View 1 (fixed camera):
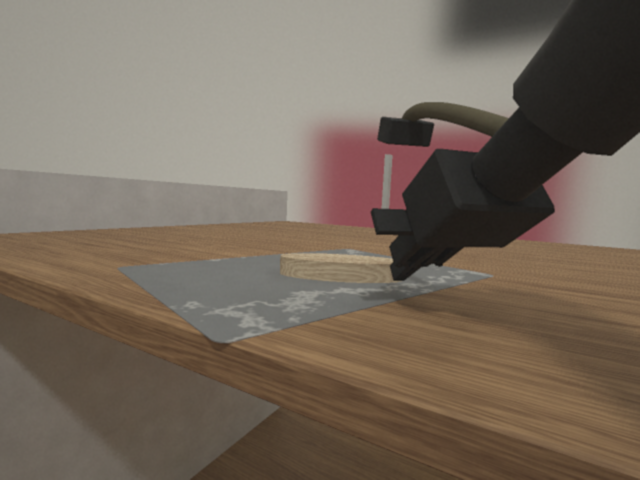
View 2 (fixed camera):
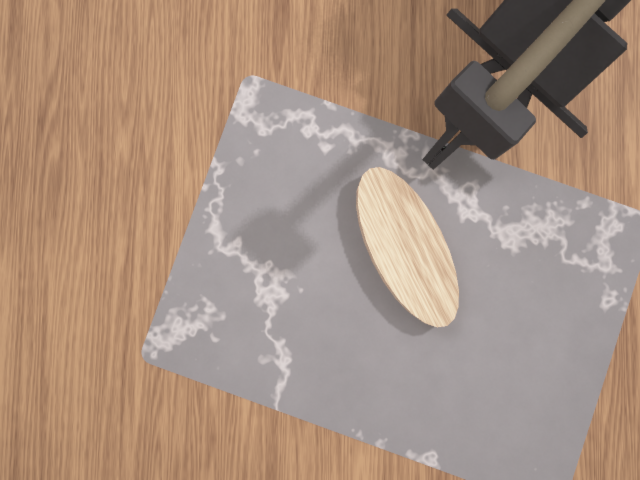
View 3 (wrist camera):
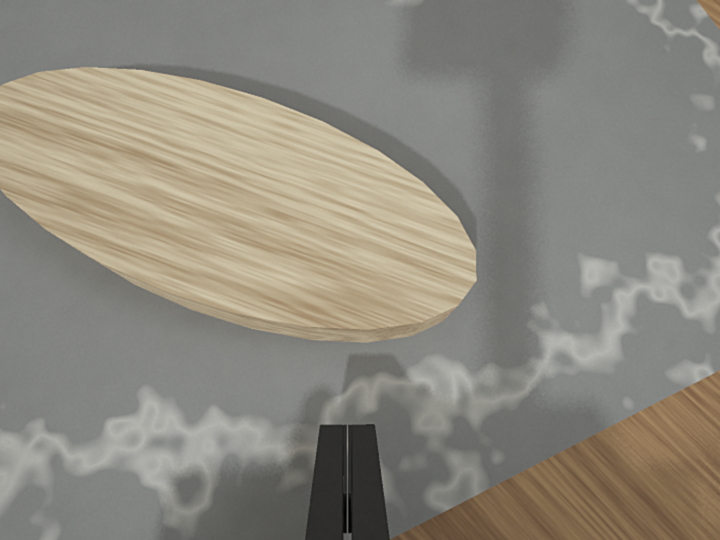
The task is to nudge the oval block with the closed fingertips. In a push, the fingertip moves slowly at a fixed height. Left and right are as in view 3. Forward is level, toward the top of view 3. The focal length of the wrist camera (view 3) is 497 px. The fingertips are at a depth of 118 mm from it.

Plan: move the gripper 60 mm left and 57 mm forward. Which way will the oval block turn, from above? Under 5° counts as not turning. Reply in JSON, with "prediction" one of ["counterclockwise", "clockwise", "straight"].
{"prediction": "clockwise"}

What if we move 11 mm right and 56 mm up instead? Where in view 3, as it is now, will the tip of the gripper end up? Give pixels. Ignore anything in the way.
(432, 468)

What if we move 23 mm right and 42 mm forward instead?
(434, 277)

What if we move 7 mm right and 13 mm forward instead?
(378, 388)
